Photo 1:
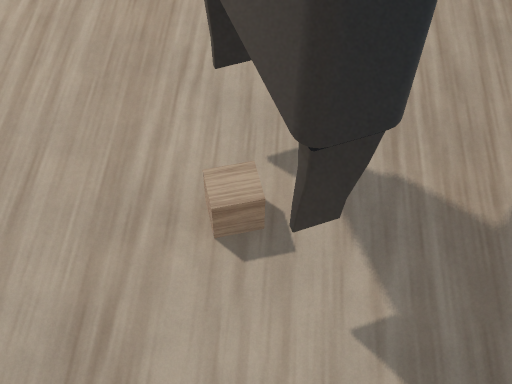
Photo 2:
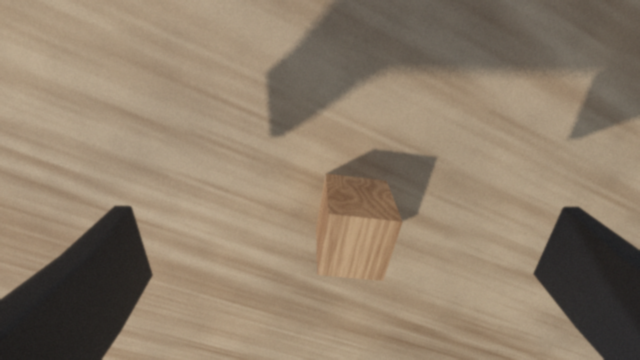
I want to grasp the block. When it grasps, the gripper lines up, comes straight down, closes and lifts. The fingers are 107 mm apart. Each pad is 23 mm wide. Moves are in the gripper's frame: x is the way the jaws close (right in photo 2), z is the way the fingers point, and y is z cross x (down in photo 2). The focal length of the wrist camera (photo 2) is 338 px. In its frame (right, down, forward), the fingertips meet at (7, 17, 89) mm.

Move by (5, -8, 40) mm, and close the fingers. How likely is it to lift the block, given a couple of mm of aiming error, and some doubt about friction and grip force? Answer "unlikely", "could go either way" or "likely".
unlikely

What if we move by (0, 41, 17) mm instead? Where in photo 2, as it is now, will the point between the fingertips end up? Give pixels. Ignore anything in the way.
(337, 299)

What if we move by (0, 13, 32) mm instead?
(337, 213)
